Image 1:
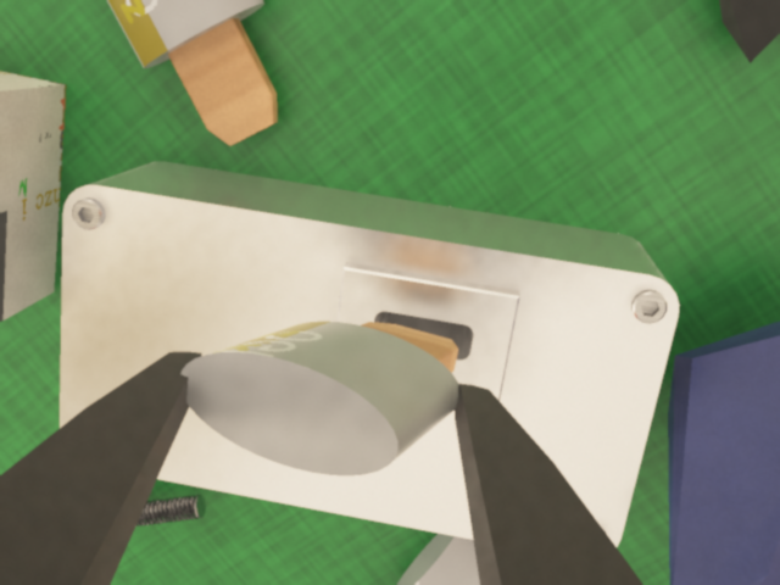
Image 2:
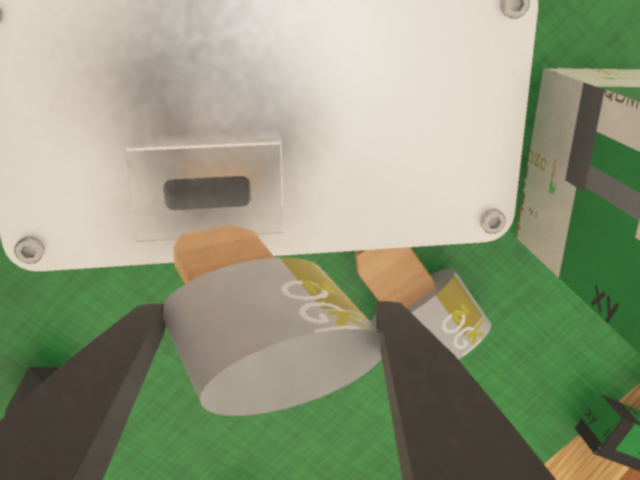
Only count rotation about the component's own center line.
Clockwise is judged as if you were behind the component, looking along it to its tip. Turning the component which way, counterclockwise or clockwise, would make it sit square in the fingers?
Counterclockwise
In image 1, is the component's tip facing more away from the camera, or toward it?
Away
